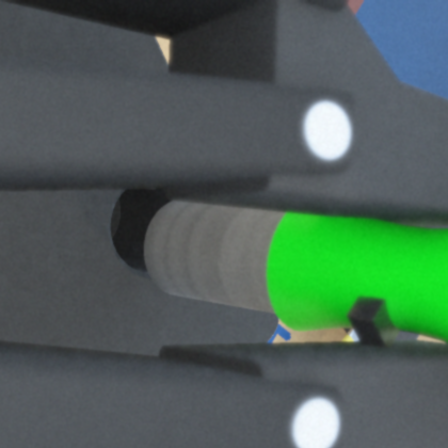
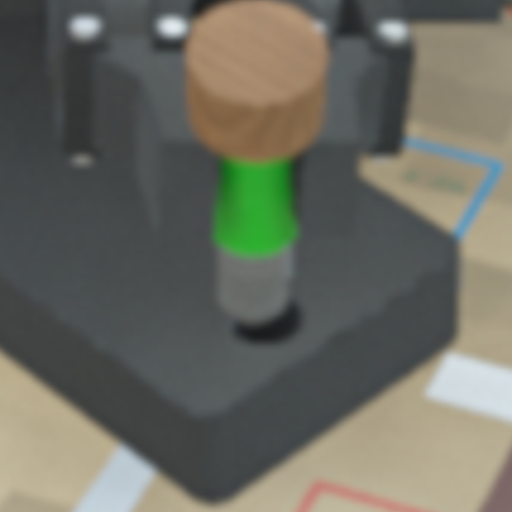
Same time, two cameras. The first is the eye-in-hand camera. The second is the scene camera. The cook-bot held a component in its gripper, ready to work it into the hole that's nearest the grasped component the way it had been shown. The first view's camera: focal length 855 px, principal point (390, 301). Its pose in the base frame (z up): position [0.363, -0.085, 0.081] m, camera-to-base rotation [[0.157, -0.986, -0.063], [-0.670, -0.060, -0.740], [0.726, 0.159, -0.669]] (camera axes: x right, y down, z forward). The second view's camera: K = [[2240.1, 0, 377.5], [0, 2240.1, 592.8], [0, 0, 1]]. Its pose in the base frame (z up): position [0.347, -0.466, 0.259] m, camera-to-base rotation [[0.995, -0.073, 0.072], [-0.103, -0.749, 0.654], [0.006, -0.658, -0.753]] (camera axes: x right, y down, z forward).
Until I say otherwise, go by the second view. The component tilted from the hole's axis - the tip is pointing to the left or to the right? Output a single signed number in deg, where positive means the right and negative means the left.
-2
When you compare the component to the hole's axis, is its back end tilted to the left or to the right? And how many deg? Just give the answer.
2 degrees right
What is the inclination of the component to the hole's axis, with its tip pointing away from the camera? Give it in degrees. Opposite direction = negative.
11
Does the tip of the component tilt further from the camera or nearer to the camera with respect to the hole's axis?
further
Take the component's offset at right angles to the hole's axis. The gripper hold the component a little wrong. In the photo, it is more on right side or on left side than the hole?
Left side
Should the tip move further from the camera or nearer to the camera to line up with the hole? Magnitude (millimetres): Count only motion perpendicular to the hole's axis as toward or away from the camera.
0.1 mm further
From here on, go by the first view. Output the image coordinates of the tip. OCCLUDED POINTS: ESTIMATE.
(179, 246)
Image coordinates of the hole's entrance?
(157, 226)
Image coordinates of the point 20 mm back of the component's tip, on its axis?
(298, 263)
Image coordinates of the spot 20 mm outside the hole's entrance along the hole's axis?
(246, 242)
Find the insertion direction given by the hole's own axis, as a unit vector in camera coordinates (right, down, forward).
[-0.73, -0.16, 0.67]
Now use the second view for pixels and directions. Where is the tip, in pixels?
(252, 295)
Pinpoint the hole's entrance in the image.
(265, 319)
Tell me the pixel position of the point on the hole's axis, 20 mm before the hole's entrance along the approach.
(261, 236)
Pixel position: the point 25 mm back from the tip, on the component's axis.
(254, 208)
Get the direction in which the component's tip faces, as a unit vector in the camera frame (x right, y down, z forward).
[-0.06, 0.50, 0.87]
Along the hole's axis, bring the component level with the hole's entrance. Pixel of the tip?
(253, 319)
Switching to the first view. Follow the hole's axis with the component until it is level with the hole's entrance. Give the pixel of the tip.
(155, 241)
